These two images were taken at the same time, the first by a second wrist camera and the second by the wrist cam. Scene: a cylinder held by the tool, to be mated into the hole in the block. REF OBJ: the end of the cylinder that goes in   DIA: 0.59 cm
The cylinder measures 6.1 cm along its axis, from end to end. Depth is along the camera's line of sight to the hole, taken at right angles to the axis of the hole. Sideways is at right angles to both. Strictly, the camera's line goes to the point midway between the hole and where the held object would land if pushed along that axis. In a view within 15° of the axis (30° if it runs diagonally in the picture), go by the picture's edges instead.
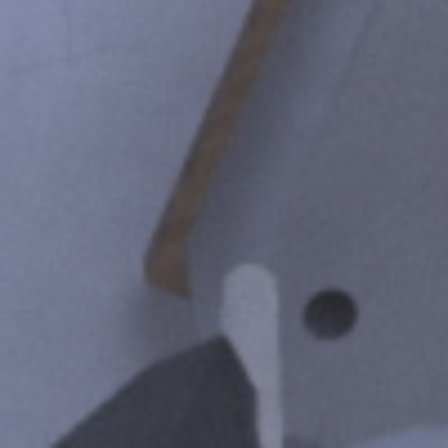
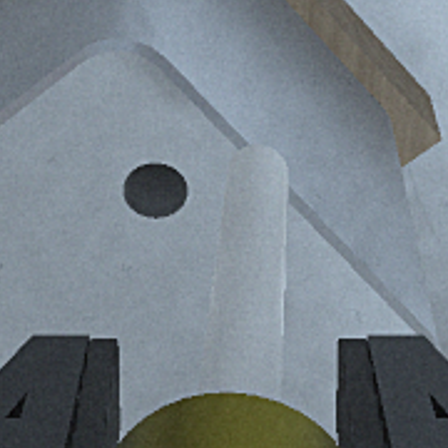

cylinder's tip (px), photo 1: (250, 286)
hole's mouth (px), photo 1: (330, 315)
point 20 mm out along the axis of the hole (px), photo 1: (364, 383)
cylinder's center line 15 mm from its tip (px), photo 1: (249, 352)
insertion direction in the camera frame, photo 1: [-0.12, -0.17, 0.98]
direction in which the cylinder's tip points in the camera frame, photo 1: [-0.01, -0.29, 0.96]
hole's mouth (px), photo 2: (155, 190)
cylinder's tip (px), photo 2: (257, 171)
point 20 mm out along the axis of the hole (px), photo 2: (144, 314)
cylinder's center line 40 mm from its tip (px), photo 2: (239, 402)
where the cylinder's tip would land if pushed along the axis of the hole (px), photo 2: (256, 137)
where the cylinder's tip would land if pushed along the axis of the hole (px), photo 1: (243, 268)
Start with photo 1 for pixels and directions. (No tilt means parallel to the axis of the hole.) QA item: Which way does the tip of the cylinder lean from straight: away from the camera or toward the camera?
The tip leans 4° toward the camera.
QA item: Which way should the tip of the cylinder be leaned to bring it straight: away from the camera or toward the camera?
The tip should be leaned 4° away from the camera.
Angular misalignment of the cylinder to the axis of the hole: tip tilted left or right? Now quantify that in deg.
right, 9°
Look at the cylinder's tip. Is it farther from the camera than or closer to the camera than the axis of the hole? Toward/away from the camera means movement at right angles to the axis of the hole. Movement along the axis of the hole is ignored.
closer
